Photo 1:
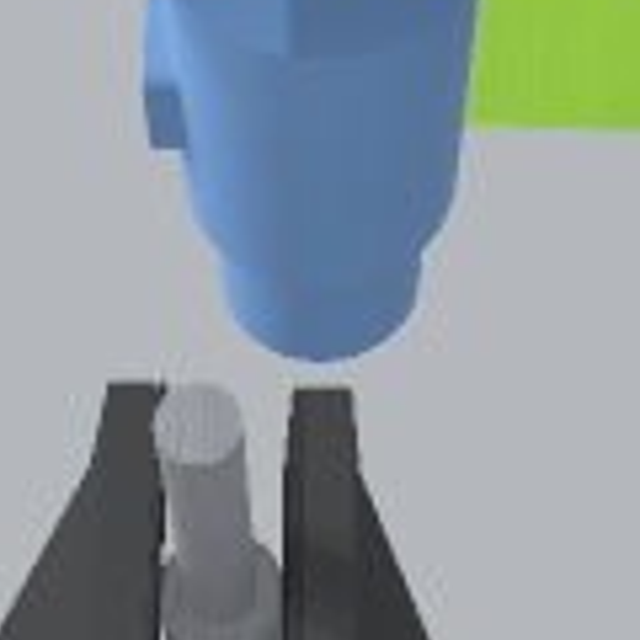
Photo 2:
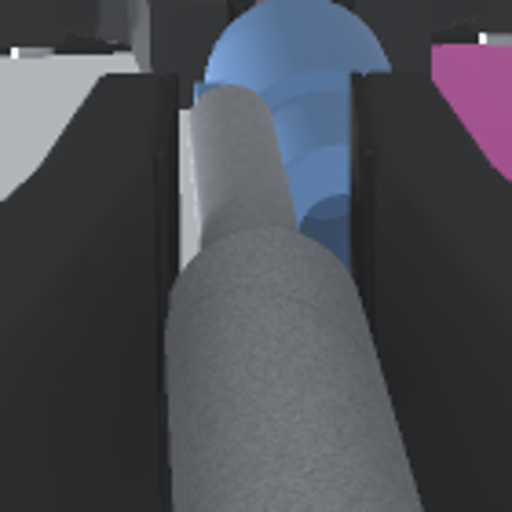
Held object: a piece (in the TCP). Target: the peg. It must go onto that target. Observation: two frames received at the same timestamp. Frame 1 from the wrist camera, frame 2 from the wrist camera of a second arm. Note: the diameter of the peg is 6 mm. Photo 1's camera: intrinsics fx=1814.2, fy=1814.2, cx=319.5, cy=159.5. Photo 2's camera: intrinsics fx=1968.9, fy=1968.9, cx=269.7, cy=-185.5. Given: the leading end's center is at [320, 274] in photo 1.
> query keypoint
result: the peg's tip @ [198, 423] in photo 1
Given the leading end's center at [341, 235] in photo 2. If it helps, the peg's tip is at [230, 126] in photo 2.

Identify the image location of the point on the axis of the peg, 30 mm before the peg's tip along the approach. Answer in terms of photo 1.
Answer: [165, 186]

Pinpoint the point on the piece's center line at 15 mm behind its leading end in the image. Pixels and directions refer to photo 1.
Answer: [320, 155]

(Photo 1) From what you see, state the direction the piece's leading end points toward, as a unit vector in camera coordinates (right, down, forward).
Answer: [0.00, 0.54, 0.84]

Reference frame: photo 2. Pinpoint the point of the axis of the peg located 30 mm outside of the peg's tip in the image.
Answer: [211, 15]

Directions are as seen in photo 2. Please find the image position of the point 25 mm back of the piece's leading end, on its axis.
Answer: [309, 127]

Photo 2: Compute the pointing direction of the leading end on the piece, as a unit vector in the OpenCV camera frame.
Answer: [0.07, 0.16, -0.98]

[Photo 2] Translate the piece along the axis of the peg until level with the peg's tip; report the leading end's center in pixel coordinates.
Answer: [346, 252]

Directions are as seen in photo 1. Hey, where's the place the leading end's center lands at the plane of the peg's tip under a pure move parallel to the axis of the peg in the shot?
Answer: [320, 296]

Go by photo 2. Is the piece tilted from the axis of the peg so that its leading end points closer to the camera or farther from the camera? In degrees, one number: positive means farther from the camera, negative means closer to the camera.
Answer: 0

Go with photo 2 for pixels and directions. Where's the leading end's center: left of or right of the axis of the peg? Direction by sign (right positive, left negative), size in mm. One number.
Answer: 5.9

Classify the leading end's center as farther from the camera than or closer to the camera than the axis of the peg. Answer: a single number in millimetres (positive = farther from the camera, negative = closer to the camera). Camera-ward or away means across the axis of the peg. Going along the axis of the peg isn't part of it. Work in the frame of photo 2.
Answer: 11.1

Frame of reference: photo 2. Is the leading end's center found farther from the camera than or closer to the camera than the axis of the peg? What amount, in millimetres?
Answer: 11.1 mm farther

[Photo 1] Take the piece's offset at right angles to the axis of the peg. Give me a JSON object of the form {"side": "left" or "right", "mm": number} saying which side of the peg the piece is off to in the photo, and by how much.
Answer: {"side": "right", "mm": 8.8}

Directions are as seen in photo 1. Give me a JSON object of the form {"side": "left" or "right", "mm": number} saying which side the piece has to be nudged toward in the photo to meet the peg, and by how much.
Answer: {"side": "left", "mm": 8.8}

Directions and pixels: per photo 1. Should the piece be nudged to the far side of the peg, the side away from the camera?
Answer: No

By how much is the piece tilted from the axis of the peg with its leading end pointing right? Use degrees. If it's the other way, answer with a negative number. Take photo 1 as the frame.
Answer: 0
